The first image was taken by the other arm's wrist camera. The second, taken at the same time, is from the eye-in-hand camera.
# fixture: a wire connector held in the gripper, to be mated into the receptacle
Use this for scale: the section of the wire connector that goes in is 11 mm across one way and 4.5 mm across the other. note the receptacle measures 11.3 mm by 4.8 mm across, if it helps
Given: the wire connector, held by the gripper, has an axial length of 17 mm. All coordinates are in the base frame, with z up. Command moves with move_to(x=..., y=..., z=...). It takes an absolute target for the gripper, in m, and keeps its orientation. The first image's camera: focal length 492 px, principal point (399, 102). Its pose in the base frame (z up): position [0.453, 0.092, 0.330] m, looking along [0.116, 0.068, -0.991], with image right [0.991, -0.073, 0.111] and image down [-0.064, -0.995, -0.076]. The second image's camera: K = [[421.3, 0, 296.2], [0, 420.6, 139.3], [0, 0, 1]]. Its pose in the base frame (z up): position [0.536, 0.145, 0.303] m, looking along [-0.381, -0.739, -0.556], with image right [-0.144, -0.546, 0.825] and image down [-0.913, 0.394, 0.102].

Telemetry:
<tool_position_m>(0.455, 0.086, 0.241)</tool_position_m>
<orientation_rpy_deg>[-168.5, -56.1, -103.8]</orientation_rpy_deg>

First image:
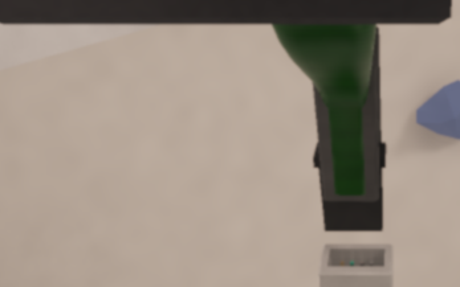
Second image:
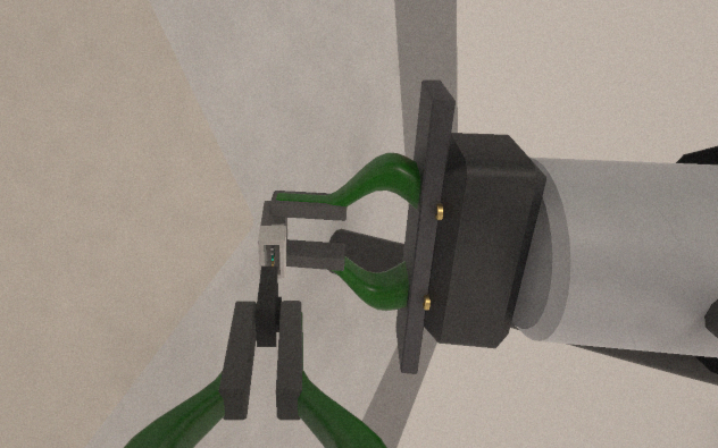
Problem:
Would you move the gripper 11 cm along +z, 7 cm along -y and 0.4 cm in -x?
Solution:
move_to(x=0.451, y=0.016, z=0.351)
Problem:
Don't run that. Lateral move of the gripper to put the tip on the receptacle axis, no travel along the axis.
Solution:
move_to(x=0.455, y=0.086, z=0.241)
